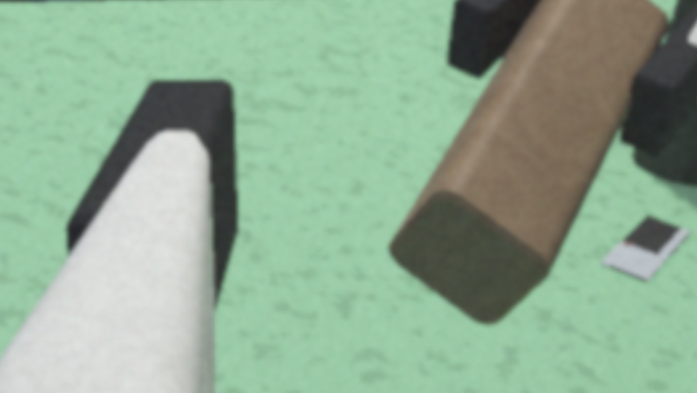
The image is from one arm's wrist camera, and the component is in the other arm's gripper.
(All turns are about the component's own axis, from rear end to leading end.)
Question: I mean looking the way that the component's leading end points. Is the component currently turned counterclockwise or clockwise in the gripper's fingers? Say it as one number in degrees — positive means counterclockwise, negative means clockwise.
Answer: 25.3
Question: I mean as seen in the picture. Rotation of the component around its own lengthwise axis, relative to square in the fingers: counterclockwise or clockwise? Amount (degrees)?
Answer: Clockwise, 25.3 degrees
